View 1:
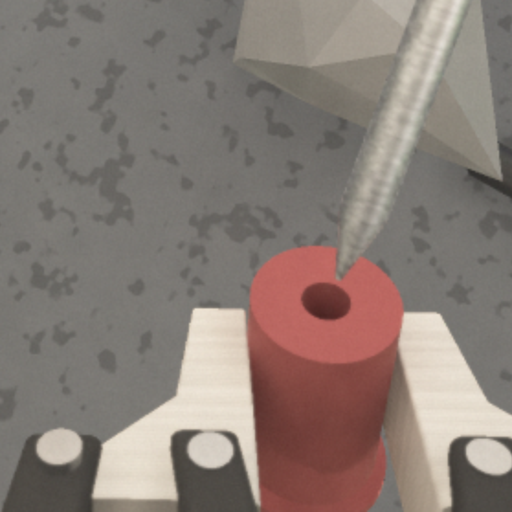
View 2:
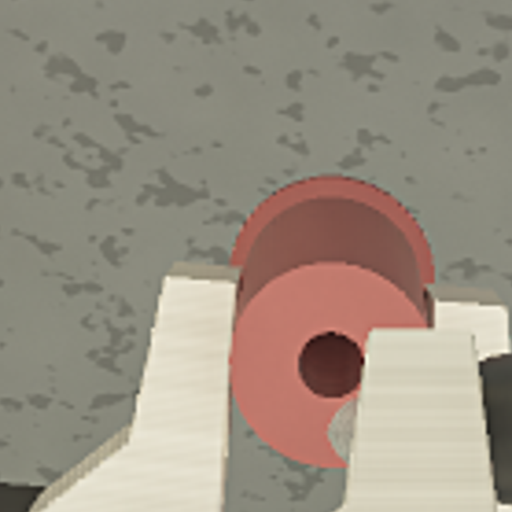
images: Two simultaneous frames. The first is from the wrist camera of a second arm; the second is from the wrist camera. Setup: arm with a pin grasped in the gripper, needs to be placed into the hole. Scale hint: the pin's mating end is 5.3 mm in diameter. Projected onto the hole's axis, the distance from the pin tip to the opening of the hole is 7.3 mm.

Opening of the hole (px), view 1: (326, 300)
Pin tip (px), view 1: (338, 278)
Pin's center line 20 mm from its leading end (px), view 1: (401, 111)
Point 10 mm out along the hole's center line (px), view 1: (334, 238)
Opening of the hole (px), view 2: (331, 365)
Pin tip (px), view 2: (331, 434)
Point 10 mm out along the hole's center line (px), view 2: (331, 402)
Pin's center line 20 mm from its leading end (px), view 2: (416, 431)
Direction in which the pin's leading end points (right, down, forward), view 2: [-0.26, 0.31, 0.92]
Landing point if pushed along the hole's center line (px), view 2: (331, 405)
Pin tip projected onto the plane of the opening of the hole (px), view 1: (331, 324)
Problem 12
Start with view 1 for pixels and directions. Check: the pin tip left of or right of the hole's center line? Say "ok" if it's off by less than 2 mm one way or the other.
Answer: ok
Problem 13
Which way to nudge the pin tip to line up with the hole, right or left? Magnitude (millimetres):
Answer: 1 mm left
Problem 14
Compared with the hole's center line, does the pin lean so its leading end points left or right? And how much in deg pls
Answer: 11.9 degrees left
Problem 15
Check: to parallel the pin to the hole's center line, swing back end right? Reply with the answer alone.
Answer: No
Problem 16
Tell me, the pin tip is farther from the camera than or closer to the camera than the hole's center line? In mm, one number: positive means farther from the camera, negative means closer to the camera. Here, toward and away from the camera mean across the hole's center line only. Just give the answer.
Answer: -3
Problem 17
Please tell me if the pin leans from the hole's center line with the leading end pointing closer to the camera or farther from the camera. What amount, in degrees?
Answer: 23.5 degrees closer
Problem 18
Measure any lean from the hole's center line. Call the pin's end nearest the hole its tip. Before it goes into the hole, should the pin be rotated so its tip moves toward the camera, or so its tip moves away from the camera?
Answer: It should be rotated so its tip moves away from the camera.
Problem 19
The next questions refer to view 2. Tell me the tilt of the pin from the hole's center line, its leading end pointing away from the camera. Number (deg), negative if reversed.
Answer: 19.3
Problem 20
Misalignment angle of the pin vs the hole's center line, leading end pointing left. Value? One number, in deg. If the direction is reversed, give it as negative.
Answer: 18.1
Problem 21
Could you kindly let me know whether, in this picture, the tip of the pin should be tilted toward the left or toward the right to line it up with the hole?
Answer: The tip should be tilted toward the right.
